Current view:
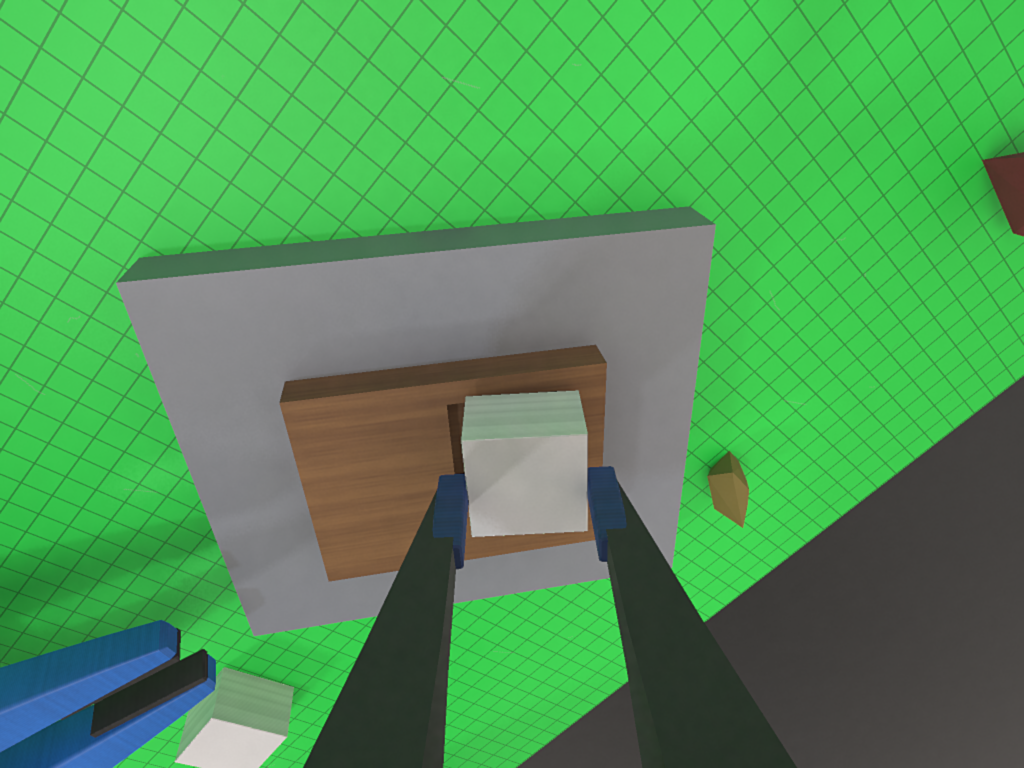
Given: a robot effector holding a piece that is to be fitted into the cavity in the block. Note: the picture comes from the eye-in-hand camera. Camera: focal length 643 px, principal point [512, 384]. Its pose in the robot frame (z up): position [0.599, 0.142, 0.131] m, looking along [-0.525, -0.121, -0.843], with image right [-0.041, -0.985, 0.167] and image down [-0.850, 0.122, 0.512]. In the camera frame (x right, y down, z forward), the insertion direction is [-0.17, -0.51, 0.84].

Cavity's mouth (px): [505, 442]
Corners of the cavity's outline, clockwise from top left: [446, 404], [557, 390], [558, 477], [456, 491]
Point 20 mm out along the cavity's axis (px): [517, 487]
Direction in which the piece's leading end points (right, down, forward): [-0.01, -0.48, 0.88]
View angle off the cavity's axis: 37 deg
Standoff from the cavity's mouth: 5.3 mm
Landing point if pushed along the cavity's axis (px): [521, 429]
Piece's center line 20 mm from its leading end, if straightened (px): [538, 485]
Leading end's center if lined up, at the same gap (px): [508, 453]
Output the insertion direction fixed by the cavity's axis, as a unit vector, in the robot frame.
[0.00, 0.00, -1.00]
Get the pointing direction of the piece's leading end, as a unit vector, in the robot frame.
[-0.05, -0.15, -0.99]
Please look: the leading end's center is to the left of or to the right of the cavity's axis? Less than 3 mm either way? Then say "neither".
Right
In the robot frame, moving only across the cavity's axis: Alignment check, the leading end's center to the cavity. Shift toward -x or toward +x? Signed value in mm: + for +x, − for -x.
-4.0
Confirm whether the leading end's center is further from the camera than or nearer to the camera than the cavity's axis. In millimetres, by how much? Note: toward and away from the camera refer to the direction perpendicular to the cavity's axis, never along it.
Nearer, 3.0 mm
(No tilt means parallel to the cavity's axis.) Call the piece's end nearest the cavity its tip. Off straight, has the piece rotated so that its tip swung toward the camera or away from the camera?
Away from the camera
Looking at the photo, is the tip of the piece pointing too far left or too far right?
It's pointing too far right.
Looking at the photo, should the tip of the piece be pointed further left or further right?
It should be pointed further left.
